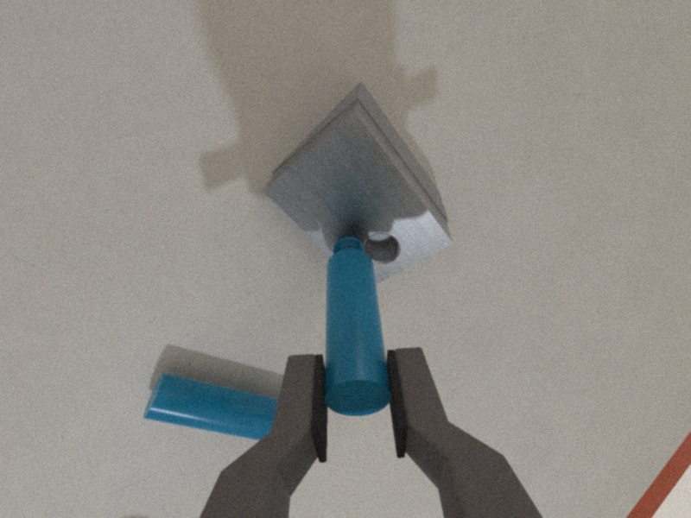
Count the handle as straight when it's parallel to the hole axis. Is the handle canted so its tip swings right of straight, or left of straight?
Left
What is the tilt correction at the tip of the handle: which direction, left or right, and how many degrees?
Right, 6°
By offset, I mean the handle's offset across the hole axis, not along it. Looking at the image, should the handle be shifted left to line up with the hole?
No
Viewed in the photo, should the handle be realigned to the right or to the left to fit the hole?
Right
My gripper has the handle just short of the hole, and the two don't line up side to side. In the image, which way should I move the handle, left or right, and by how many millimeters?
Right, 16 mm
